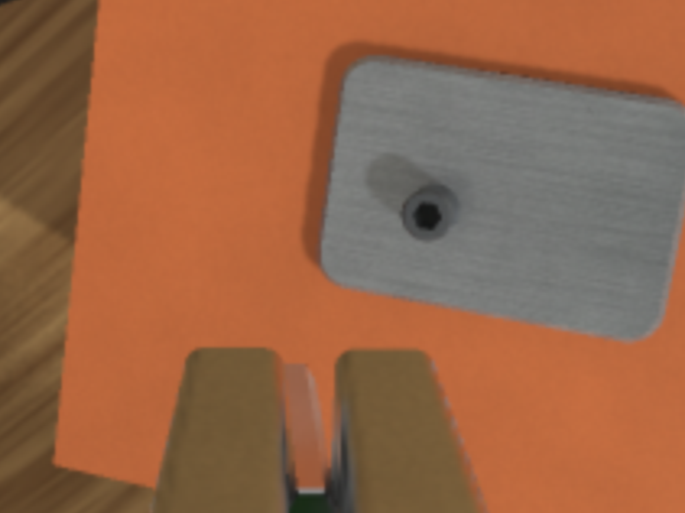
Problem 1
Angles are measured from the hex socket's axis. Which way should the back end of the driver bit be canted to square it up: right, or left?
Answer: It should be canted left.

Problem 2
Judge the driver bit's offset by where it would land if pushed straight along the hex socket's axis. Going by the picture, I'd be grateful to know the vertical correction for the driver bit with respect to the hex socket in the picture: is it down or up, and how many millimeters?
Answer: Up, 4.5 mm

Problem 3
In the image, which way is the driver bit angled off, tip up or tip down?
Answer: Tip down

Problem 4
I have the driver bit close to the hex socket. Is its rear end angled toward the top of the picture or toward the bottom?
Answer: Top

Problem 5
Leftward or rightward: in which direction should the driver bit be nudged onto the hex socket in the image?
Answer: Rightward

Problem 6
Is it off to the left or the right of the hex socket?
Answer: left

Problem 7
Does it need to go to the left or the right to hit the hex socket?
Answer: right
